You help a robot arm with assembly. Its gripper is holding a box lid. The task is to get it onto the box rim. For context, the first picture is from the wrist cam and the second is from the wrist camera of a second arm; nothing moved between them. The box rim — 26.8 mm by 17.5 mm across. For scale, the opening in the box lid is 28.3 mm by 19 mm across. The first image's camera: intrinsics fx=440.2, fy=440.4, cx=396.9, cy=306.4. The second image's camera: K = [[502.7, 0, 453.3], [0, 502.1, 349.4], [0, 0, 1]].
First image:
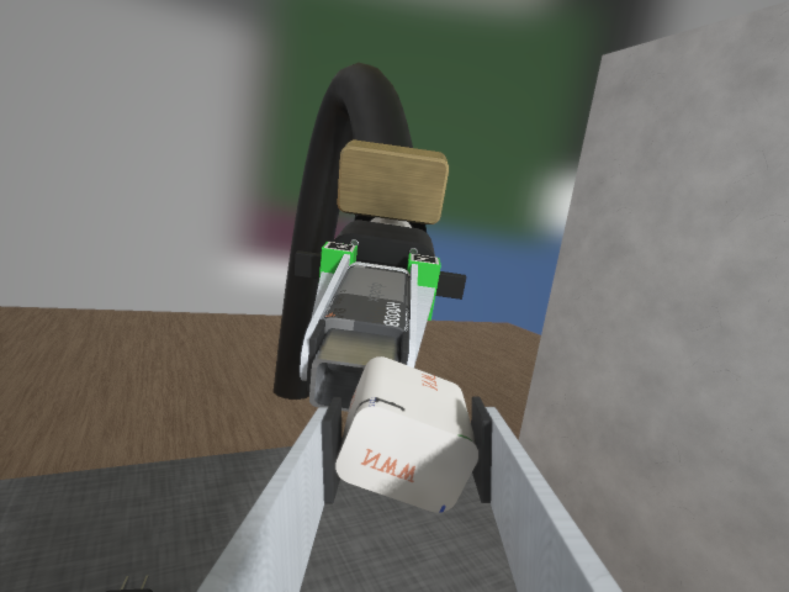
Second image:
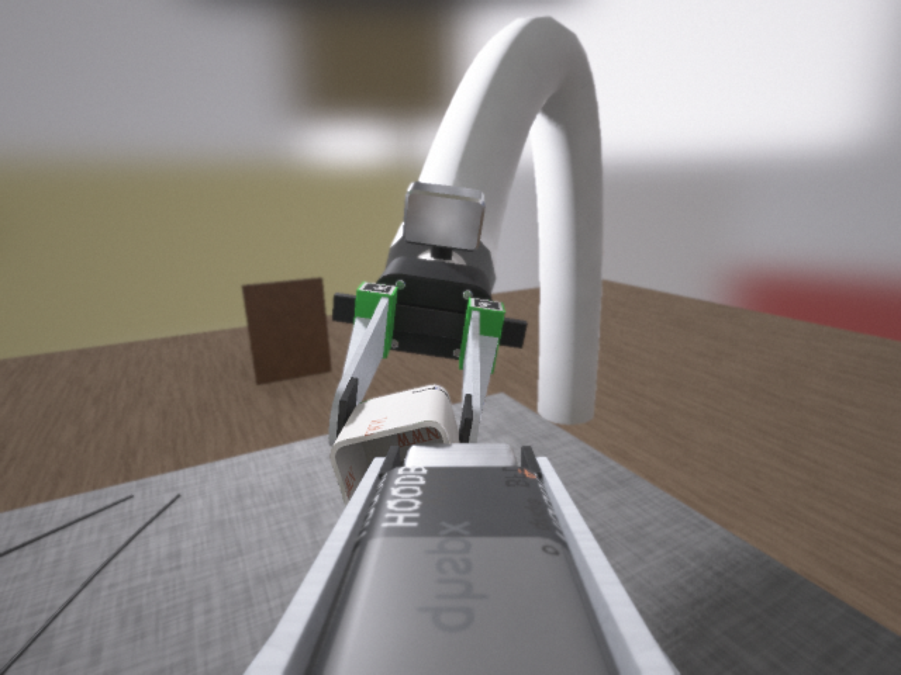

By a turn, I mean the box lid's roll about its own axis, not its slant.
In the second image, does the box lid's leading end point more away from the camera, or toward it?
Toward

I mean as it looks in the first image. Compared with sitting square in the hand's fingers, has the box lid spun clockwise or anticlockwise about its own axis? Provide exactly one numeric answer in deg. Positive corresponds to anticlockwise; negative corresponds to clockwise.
-23
